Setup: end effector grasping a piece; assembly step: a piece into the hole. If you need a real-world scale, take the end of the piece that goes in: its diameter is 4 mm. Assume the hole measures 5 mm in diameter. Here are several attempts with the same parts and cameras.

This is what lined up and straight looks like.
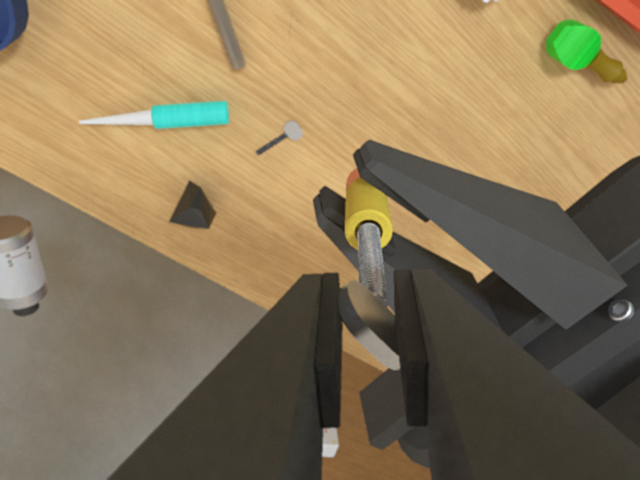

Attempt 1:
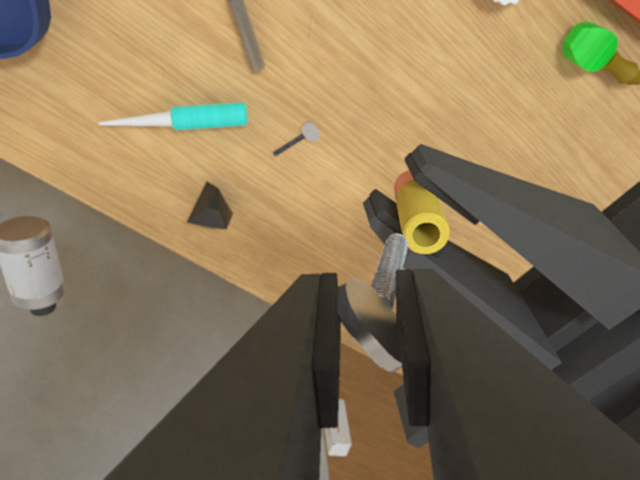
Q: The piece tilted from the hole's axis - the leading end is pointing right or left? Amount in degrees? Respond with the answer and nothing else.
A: 9 degrees right
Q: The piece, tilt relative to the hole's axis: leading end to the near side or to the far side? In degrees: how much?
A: 7 degrees to the far side
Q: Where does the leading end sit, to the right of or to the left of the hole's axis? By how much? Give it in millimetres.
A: 5.4 mm left
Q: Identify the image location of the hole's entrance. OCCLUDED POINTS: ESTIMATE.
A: (426, 234)
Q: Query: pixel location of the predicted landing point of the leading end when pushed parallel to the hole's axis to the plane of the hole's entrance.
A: (395, 235)
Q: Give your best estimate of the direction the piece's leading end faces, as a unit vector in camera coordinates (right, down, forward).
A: [0.24, -0.37, 0.90]
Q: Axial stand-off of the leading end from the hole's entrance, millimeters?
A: 3.3 mm

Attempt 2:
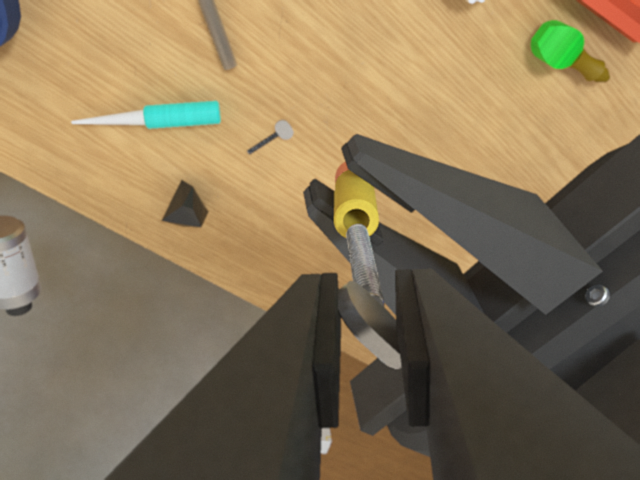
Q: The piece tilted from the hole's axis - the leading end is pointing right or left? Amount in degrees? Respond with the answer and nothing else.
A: 3 degrees left
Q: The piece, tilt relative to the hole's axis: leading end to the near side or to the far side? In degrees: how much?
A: 0 degrees
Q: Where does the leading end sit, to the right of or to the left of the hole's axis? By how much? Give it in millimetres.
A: 0.0 mm
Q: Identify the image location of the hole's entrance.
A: (356, 220)
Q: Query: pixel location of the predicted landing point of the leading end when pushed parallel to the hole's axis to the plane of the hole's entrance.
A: (356, 220)
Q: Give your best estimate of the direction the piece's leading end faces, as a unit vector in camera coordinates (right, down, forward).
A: [-0.02, -0.44, 0.90]
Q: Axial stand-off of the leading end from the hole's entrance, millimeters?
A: 5.6 mm

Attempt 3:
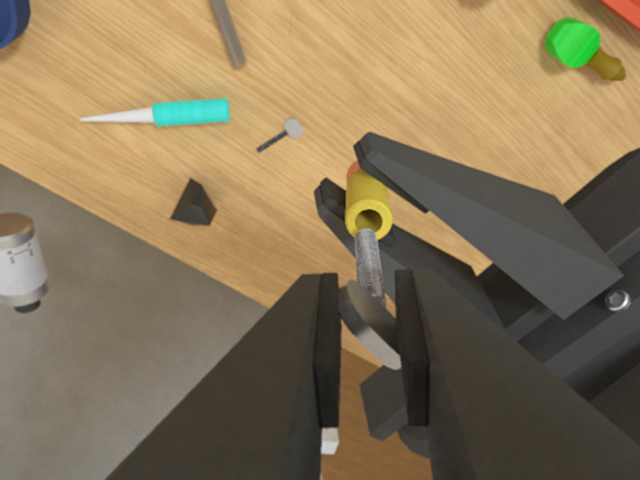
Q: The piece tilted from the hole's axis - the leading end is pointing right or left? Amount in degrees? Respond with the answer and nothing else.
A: 1 degree left
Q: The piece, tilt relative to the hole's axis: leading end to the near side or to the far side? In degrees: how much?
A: 2 degrees to the far side
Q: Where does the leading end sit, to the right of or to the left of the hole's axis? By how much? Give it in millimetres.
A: 0.7 mm left
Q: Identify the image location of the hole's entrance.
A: (368, 221)
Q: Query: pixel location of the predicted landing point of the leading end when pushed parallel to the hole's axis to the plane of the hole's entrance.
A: (365, 231)
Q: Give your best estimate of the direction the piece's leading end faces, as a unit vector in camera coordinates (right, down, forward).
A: [0.04, -0.41, 0.91]
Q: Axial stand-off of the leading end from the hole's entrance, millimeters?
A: 2.5 mm

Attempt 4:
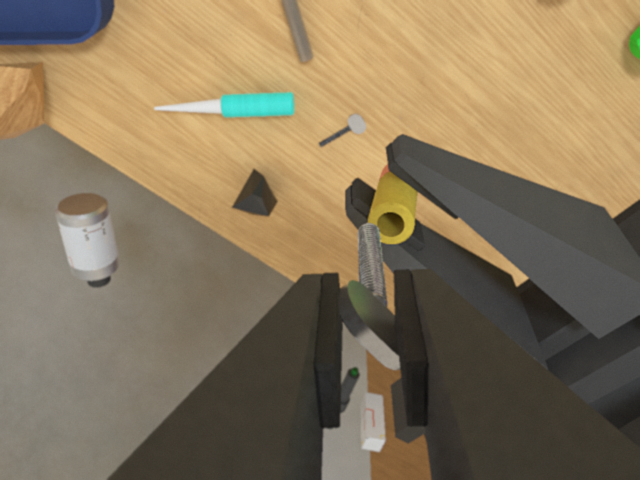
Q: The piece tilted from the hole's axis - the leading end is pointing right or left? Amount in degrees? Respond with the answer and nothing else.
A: 8 degrees left
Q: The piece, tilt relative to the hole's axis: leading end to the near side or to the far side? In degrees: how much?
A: 2 degrees to the far side
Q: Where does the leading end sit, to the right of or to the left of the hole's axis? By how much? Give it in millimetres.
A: 3.5 mm left
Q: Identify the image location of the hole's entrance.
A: (390, 224)
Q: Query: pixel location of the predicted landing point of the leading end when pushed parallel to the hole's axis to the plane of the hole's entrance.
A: (370, 224)
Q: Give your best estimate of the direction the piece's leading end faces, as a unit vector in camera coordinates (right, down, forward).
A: [0.05, -0.45, 0.89]
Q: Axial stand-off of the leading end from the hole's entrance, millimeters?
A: 3.2 mm
